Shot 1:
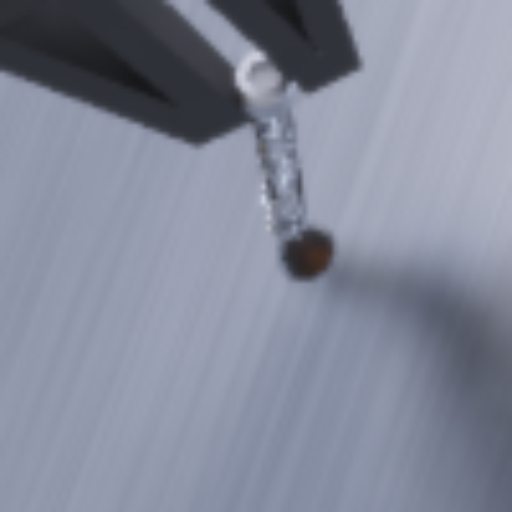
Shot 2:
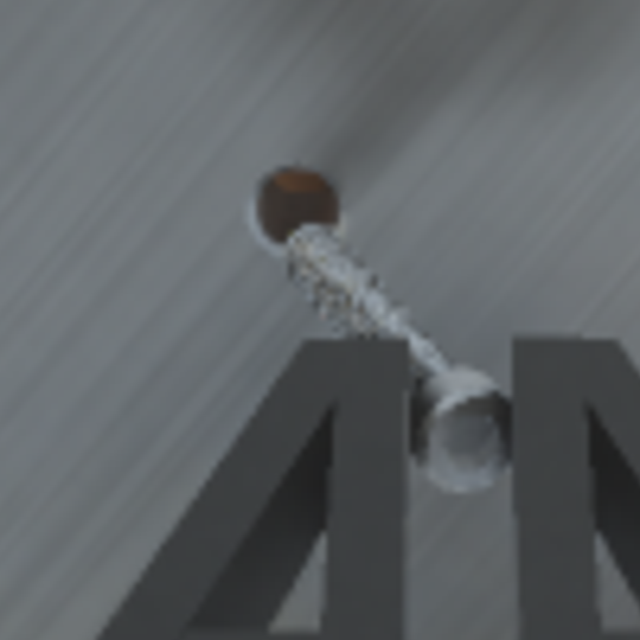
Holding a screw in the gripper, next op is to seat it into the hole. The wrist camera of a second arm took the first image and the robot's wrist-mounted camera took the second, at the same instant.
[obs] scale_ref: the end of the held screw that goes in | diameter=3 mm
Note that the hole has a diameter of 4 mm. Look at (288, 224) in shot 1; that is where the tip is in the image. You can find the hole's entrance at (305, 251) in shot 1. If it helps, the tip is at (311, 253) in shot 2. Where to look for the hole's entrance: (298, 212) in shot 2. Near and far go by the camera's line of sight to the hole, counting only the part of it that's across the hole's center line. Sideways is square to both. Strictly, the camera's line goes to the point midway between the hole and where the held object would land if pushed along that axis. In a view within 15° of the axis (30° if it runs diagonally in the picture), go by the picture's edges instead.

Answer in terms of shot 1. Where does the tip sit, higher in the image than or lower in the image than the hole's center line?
higher

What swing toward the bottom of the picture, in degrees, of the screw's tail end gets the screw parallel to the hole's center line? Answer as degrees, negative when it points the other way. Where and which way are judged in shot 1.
+18

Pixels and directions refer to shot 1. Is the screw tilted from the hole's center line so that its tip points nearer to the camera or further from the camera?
further

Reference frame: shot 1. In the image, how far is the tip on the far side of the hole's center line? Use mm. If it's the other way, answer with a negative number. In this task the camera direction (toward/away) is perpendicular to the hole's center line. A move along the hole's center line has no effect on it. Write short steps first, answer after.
Shot 1: tip at (288, 224), hole at (305, 251)
Shot 2: tip at (311, 253), hole at (298, 212)
Let g be the gap along the axis, d the offset away from shot 1's camera, and s the offset downward in shot 1
s ≈ -0.7 mm
In shot 1 it looks 2.3 mm out along the axis: 0.53 g + 0.85 d = 2.3
In shot 2 it looks 1.8 mm out along the axis: 0.38 g - 0.79 d + 0.48 s = 1.8
Solving: g = 4.9 mm, d = -0.3 mm
So: -0.3
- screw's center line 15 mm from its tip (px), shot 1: (272, 122)
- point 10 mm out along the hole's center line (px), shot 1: (250, 203)
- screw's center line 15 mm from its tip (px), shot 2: (419, 379)
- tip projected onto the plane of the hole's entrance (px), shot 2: (314, 212)
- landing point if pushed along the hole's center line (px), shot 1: (314, 247)

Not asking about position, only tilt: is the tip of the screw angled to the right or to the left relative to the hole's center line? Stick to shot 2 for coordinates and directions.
left

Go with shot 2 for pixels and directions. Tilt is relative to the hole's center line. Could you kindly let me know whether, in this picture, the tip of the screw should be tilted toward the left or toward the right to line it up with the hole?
The tip should be tilted toward the right.

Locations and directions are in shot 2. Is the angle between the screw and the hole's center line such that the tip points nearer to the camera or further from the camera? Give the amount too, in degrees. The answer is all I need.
2° further
